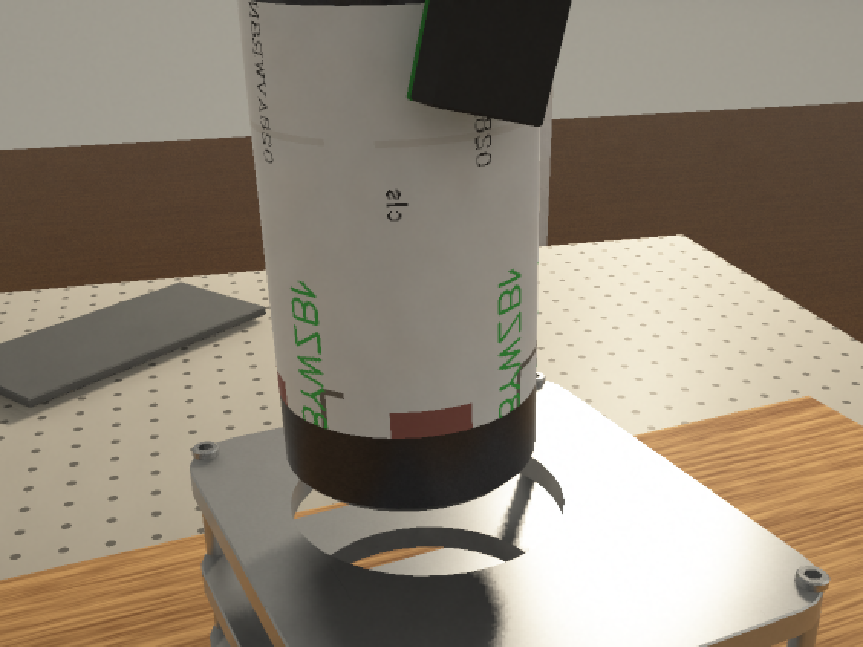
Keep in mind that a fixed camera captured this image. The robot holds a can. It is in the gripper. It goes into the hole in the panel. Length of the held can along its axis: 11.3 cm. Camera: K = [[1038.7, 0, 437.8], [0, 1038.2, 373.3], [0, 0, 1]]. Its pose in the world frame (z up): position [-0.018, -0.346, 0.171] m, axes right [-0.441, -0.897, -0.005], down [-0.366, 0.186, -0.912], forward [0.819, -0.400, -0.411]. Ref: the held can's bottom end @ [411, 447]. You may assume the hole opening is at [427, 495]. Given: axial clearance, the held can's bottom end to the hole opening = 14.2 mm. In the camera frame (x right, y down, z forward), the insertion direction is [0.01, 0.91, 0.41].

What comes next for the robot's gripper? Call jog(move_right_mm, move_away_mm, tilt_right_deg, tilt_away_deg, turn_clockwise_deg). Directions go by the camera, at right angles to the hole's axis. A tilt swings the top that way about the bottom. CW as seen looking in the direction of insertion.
jog(3.4, 4.3, 1, 2, 0)
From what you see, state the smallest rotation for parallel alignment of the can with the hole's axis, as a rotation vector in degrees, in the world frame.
[2, 1, 0]
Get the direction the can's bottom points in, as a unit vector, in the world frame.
[0.02, -0.04, -1.00]
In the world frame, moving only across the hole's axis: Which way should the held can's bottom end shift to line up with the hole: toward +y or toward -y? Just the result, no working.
-y
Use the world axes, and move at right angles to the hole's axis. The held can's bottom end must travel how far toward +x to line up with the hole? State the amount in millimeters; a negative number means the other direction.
2.5
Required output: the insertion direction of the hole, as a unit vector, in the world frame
[0.00, 0.00, -1.00]
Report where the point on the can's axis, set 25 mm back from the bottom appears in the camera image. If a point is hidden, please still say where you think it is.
[405, 337]
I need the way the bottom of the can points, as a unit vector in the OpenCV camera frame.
[0.03, 0.90, 0.44]
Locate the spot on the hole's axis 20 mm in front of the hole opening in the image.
[426, 413]
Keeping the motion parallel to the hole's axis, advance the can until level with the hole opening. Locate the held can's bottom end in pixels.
[412, 506]
